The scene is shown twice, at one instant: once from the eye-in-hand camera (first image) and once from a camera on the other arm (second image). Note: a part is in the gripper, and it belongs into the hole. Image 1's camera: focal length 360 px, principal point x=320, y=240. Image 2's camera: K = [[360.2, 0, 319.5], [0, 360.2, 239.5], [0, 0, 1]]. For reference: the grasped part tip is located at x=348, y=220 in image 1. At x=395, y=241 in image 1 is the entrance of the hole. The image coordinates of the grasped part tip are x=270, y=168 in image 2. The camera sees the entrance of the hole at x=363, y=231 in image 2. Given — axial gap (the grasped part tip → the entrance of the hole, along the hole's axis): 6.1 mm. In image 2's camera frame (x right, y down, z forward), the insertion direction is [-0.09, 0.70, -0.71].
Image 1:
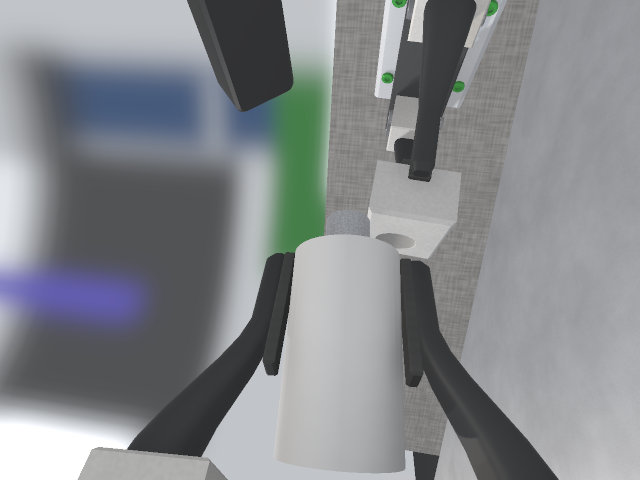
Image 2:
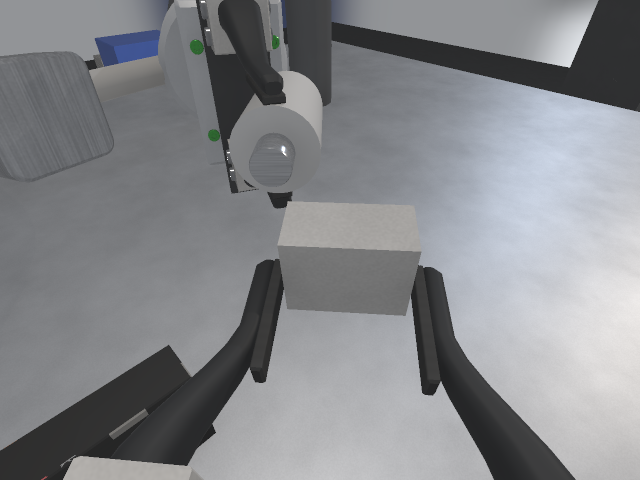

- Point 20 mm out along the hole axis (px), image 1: x=385, y=304
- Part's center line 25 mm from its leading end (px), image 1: x=344, y=320
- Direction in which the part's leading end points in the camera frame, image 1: [0.07, -0.90, 0.42]
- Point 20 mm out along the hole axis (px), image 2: x=363, y=185
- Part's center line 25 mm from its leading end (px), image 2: x=281, y=133
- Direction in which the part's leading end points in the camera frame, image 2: [-0.02, 0.59, -0.81]
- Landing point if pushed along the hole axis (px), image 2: x=265, y=183
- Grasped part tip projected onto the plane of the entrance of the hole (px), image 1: x=352, y=198
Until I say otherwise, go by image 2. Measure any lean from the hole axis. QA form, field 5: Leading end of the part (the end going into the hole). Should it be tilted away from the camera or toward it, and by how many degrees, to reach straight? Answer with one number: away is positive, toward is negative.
9°
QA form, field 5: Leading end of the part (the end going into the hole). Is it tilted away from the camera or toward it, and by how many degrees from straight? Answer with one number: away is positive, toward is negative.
-9°
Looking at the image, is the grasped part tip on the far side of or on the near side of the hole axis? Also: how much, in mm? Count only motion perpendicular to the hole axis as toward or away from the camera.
11 mm to the near side
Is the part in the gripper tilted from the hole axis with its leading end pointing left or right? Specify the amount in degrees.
3° right
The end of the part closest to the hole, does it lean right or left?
It leans right.
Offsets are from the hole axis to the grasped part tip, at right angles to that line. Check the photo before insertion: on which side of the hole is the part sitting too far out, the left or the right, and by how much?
The left, 25 mm
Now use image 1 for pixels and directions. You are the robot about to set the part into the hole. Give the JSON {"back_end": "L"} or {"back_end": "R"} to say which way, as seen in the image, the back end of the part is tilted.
{"back_end": "R"}
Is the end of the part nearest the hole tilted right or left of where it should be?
left
